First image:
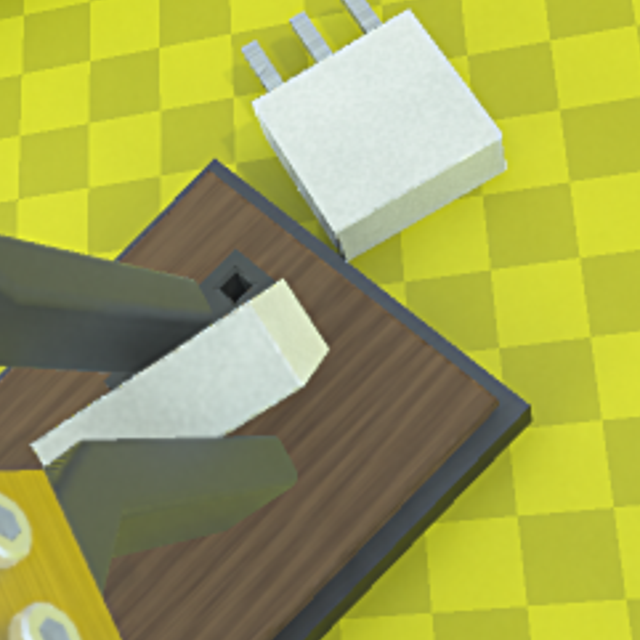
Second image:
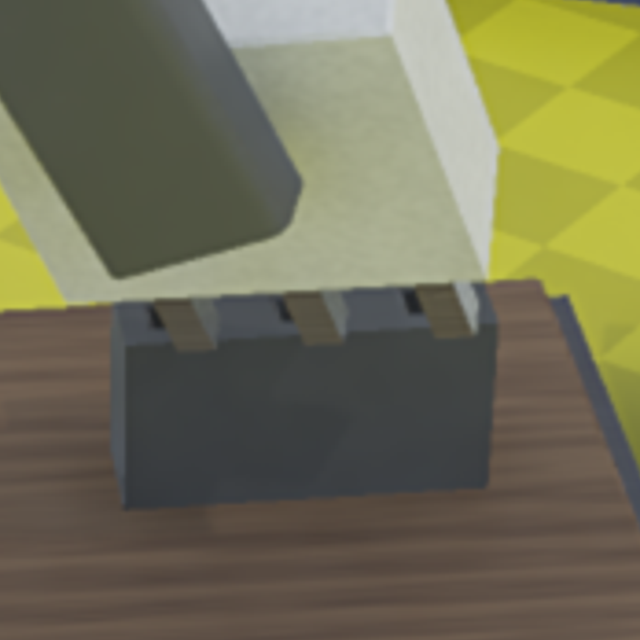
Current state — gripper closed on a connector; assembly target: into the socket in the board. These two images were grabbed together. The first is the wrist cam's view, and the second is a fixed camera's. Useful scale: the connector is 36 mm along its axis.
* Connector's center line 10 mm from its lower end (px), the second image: (286, 239)
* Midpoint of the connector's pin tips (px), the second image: (326, 327)
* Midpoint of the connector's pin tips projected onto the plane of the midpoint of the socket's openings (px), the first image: (233, 370)
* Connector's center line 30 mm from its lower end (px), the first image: (176, 404)
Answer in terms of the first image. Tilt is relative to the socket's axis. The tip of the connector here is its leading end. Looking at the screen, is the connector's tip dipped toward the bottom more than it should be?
No
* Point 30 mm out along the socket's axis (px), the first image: (111, 214)
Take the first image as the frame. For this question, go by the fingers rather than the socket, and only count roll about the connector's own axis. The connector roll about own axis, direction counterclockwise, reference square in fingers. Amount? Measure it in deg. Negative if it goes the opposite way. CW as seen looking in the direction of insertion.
1
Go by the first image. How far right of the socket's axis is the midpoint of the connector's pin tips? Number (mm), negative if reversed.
5.5
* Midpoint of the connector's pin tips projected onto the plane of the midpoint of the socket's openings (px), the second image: (324, 370)
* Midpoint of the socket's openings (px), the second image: (303, 304)
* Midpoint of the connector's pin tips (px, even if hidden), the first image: (227, 360)
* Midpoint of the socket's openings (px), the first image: (189, 331)
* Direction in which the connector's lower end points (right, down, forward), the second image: [0.33, 0.46, 0.83]
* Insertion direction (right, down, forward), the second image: [0.03, 0.82, 0.57]
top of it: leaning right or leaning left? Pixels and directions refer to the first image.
right
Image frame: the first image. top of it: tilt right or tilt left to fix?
left
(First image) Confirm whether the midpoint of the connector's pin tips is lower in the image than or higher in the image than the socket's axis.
Lower
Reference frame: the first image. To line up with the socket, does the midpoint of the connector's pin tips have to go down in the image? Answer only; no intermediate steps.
No
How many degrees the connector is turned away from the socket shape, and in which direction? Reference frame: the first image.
17° clockwise
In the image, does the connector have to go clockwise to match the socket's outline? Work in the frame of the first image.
No.
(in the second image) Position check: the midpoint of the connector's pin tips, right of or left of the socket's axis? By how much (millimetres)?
Right, 1.5 mm
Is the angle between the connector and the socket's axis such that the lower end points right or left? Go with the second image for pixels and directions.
Right
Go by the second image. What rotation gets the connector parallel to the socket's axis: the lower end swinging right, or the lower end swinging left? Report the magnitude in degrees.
Left, 15°
